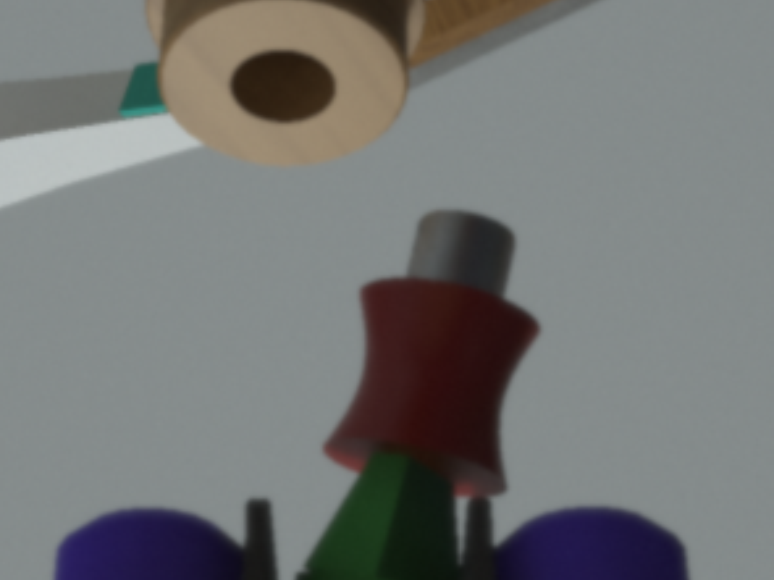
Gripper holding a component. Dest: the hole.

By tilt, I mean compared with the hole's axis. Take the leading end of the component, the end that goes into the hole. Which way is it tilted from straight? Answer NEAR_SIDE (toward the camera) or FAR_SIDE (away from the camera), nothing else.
NEAR_SIDE
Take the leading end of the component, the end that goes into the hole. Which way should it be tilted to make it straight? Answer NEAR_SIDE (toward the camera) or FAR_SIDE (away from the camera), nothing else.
FAR_SIDE
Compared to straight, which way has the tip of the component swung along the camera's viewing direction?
Toward the camera
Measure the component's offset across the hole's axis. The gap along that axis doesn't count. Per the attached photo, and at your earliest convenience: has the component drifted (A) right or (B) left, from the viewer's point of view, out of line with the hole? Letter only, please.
A
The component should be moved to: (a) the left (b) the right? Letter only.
a
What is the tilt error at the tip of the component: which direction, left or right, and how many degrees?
Right, 13°
